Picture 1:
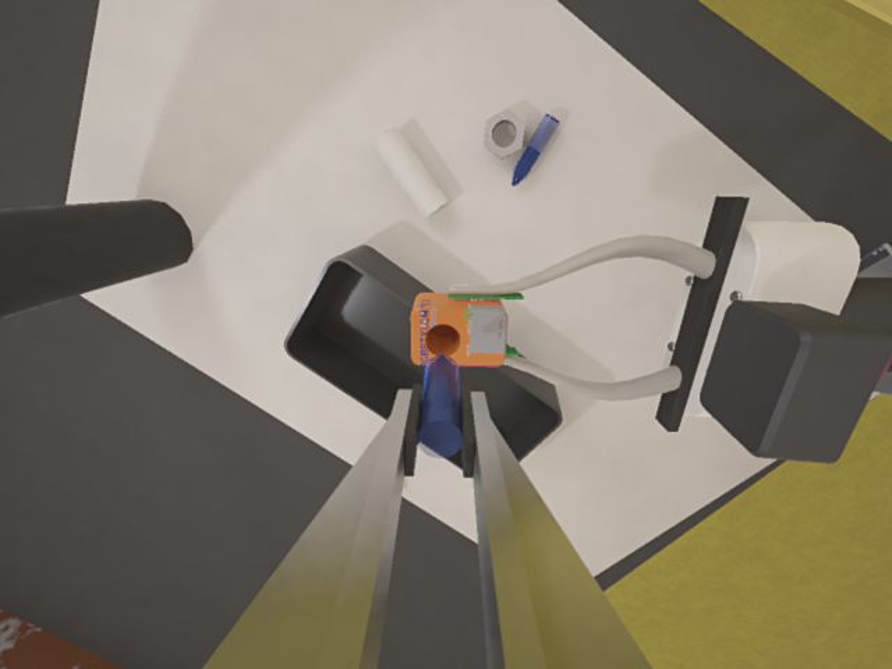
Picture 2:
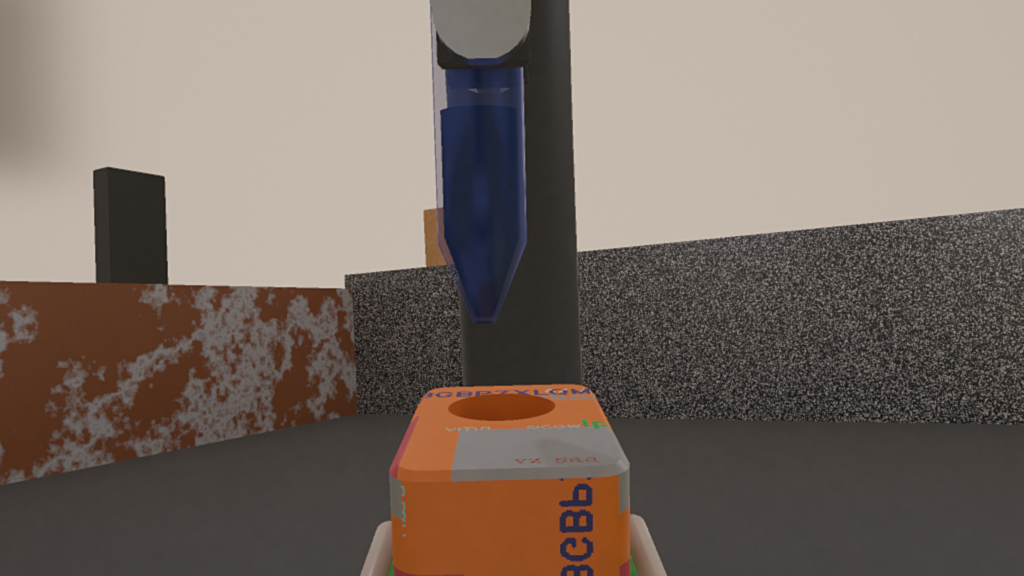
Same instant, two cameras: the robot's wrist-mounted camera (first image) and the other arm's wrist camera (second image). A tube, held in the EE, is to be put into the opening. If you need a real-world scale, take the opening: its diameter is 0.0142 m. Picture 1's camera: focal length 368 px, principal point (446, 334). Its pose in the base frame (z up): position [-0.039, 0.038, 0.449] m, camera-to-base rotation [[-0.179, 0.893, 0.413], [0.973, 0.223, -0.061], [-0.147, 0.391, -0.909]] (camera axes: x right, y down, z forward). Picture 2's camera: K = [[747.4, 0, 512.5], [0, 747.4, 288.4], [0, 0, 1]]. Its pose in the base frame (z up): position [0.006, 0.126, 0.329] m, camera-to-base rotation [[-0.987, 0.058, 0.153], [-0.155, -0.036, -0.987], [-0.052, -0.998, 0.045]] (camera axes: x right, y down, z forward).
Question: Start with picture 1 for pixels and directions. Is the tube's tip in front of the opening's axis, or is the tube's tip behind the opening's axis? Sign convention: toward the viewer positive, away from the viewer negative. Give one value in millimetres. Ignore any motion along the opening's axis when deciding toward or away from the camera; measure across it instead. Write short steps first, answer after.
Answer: Picture 1: leading end at (442, 357), opening at (442, 340)
Picture 2: leading end at (484, 322), opening at (501, 406)
Let g be the gap along the axis, d the offset away from picture 1's camera, and s the offset to the right in picture 1
s ≈ 0.0 mm
In picture 1 it looks 6.2 mm out along the axis: 0.39 g + 0.92 d = 6.2
In picture 2 it looks 10.8 mm out along the axis: 0.97 g + 0.01 d - 0.25 s = 10.8
Solving: g = 11.1 mm, d = 2.0 mm
So: -2.0
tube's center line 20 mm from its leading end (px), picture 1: (441, 384)
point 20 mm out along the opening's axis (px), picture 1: (442, 363)
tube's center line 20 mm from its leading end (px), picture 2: (480, 166)
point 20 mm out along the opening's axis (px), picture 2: (497, 254)
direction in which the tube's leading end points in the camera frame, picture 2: [0.02, 1.00, 0.10]
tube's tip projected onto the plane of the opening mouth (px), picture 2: (486, 406)
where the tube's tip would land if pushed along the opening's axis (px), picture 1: (442, 345)
